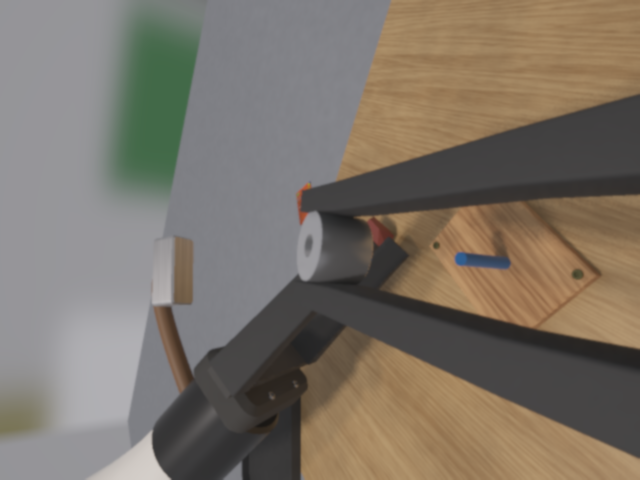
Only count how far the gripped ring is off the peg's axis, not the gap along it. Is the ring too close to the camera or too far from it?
Too close

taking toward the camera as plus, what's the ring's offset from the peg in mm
+13.6 mm

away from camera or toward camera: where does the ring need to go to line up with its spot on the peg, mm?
away from camera, 13.6 mm

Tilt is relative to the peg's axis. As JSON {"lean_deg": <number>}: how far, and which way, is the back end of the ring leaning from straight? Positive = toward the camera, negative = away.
{"lean_deg": -12}

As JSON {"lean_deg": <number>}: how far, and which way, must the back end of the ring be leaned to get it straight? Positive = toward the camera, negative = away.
{"lean_deg": 12}

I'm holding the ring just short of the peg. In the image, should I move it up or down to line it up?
up
